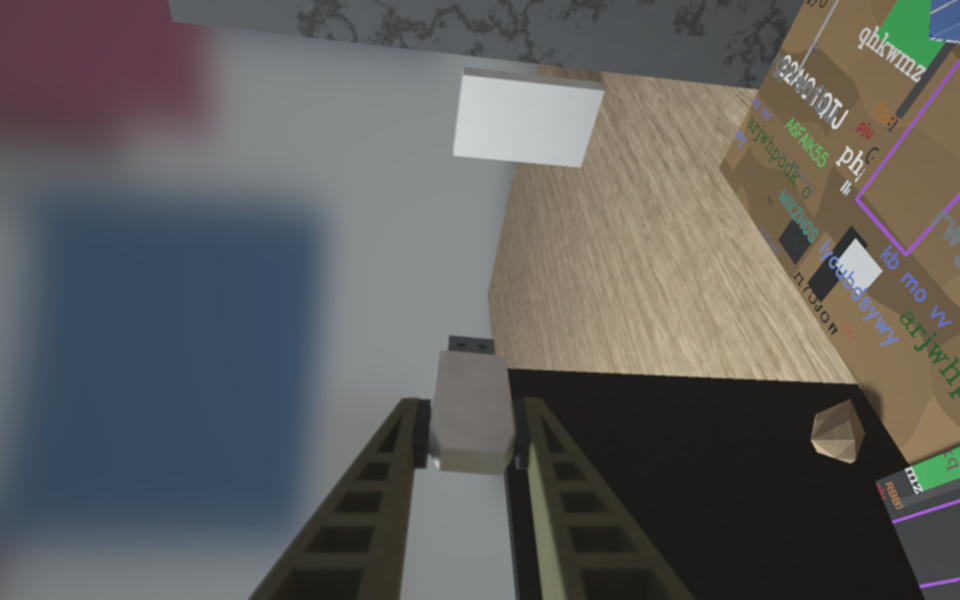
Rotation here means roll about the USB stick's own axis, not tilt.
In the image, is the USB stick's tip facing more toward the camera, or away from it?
Away
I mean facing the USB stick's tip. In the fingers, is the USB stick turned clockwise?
No
